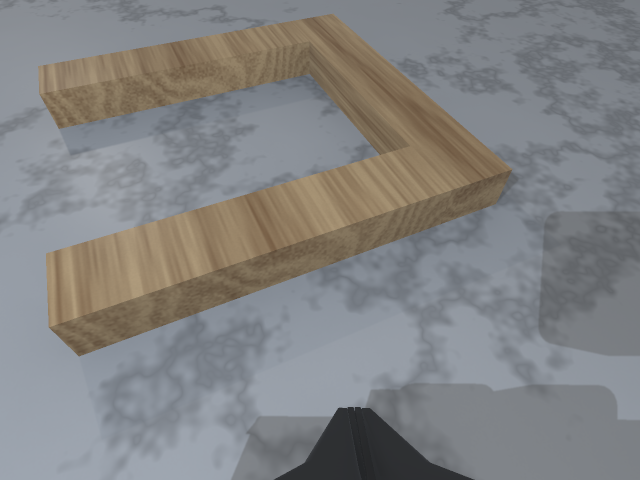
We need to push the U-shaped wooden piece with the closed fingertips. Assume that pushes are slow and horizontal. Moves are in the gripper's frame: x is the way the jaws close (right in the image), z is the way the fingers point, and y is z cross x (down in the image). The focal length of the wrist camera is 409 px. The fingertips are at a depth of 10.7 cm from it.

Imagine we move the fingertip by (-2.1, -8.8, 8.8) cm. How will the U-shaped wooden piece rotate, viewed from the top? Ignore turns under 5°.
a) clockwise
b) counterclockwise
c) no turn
c

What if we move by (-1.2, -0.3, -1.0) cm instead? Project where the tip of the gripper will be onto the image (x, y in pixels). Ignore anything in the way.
(308, 434)

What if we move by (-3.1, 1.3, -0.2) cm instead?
(235, 475)

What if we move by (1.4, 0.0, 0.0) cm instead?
(407, 426)

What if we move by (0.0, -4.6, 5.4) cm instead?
(343, 235)
